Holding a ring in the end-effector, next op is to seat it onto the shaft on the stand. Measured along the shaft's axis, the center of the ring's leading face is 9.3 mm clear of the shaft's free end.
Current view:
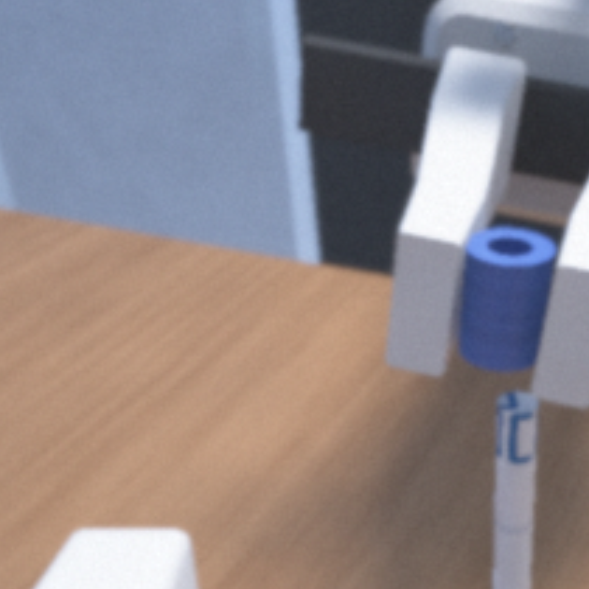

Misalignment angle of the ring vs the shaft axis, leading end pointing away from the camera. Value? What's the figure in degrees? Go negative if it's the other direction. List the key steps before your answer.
Leading end at [500, 351]
10 mm back along its center line: [505, 297]
If it were straight, that would be at [501, 297]
The difference has a component of 0.7 px farther from the camera
At about 2.84 px/mm, that's 0.7 / 2.84 = 0.2 mm
Its rear end leans asin(0.2 / 10) = 1° that way, so its leading end points closer to the camera
So: -1
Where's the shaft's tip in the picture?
[517, 402]
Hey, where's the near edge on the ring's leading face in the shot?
[499, 372]
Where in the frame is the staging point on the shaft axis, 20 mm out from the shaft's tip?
[521, 297]
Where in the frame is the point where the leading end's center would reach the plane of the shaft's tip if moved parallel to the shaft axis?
[499, 398]
